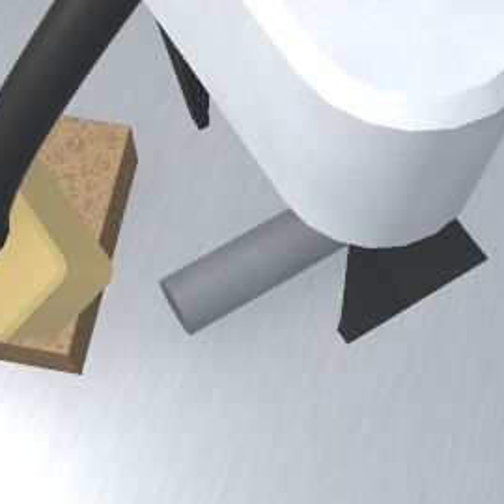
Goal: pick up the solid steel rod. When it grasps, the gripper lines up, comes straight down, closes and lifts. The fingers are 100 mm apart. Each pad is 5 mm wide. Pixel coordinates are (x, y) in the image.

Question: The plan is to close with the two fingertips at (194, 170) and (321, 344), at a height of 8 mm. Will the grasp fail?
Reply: No
